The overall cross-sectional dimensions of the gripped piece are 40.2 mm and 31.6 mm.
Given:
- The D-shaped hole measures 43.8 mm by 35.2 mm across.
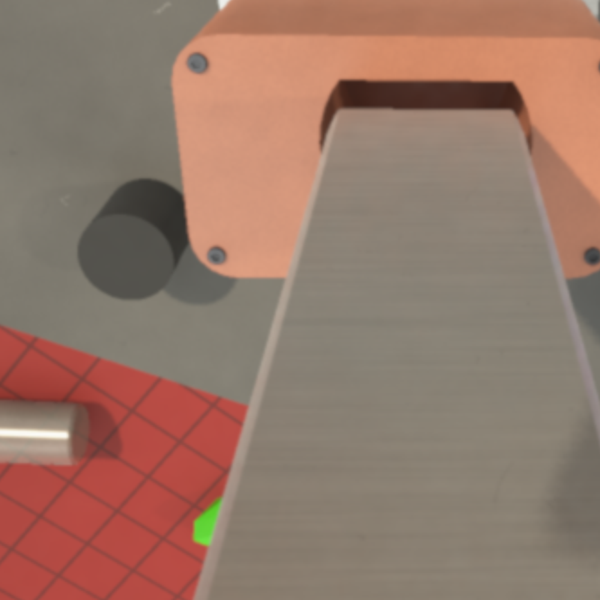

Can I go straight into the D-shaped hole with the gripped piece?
Yes. It's lined up and straight, so push it straight in.
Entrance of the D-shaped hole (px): (426, 143)
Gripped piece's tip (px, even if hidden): (426, 164)
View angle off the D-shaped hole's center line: 18°
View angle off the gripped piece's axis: 19°
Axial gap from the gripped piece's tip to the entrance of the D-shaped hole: 10.4 mm
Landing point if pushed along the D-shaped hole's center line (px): (426, 147)
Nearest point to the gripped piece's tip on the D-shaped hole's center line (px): (426, 160)
